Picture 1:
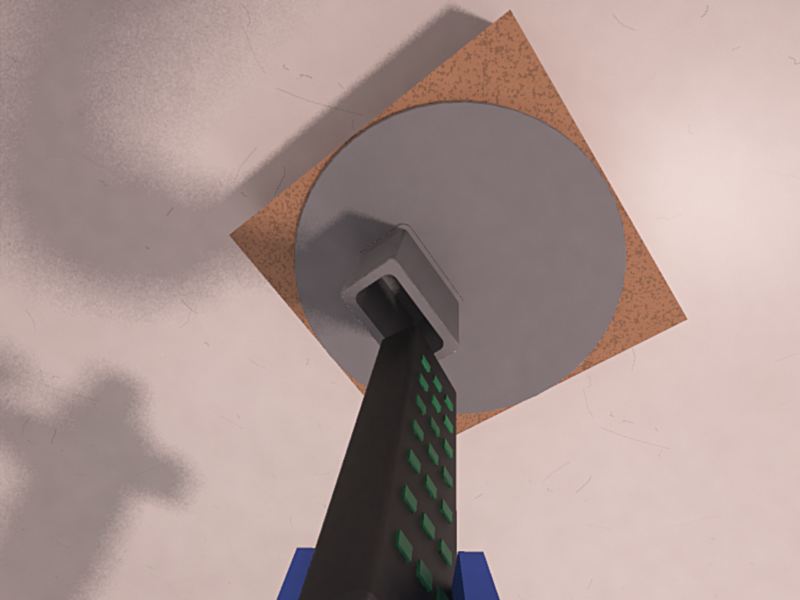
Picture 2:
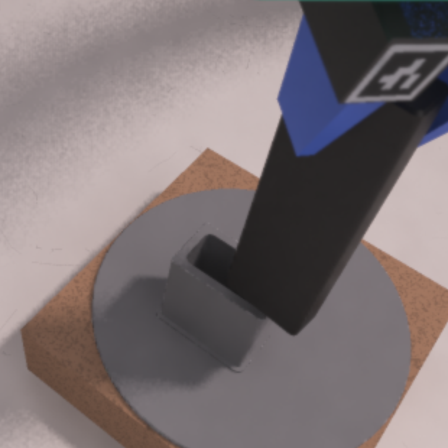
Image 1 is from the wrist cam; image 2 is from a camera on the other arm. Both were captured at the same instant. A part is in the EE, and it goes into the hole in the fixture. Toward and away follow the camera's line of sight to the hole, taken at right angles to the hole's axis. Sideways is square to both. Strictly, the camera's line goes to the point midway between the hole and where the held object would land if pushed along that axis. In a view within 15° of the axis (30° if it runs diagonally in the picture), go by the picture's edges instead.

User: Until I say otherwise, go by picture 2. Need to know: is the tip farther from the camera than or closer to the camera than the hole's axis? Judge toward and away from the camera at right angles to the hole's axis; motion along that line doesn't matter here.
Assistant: closer
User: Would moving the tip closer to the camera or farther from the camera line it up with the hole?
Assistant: farther
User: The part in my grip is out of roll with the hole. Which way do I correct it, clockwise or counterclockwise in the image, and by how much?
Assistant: Counterclockwise, by 7°.
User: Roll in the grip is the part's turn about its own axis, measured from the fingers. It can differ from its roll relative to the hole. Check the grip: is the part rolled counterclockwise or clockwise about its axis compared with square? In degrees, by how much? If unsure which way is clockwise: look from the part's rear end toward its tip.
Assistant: 31 degrees counterclockwise
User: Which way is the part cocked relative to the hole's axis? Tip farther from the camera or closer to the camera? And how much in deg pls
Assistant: 1 degree closer
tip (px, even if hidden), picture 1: [419, 367]
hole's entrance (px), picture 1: [399, 321]
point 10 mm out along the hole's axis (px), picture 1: [396, 333]
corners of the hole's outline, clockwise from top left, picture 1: [351, 296], [390, 270], [447, 345], [408, 368]
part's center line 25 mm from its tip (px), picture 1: [413, 405]
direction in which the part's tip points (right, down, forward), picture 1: [0.12, -0.37, 0.92]
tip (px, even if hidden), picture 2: [269, 298]
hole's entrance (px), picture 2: [233, 269]
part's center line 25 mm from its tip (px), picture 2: [287, 259]
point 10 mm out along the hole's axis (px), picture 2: [238, 254]
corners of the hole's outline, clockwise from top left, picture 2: [208, 231], [283, 279], [259, 309], [183, 258]
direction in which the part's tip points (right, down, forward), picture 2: [-0.05, 0.56, 0.83]
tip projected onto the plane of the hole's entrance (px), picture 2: [267, 302]
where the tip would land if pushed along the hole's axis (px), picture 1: [419, 363]
